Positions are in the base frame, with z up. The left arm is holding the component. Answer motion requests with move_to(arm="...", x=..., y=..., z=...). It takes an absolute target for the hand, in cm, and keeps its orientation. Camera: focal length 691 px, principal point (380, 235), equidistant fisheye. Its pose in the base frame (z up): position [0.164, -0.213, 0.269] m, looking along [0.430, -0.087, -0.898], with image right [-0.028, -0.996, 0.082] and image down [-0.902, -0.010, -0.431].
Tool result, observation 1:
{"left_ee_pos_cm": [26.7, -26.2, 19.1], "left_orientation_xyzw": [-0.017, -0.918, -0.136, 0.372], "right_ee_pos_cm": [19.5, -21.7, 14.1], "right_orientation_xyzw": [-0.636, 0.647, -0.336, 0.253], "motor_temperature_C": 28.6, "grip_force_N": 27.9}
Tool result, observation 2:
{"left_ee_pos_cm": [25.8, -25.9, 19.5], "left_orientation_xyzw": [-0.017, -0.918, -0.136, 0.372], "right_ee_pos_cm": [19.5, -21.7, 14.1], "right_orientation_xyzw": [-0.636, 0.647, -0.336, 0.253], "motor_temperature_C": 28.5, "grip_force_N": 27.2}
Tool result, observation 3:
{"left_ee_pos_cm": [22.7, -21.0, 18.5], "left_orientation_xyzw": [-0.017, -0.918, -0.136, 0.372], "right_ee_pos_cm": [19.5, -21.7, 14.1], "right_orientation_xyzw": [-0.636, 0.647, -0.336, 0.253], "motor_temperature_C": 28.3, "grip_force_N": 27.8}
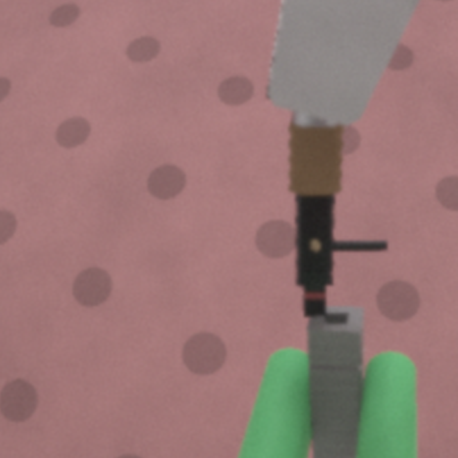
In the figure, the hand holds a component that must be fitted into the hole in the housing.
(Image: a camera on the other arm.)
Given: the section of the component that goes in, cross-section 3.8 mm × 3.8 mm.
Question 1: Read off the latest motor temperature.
28.3 C
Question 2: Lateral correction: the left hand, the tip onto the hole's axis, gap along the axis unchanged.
move_to(arm="left", x=22.6, y=-21.4, z=18.6)
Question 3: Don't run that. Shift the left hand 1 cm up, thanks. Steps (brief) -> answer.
Now at [22.7, -21.0, 18.5]
Move by [0.0, 0.0, 1.0]
x: 22.7 + 0.0 = 22.7
y: -21.0 + 0.0 = -21.0
z: 18.5 + 1.0 = 19.5
Final answer: move_to(arm="left", x=22.7, y=-21.0, z=19.5)
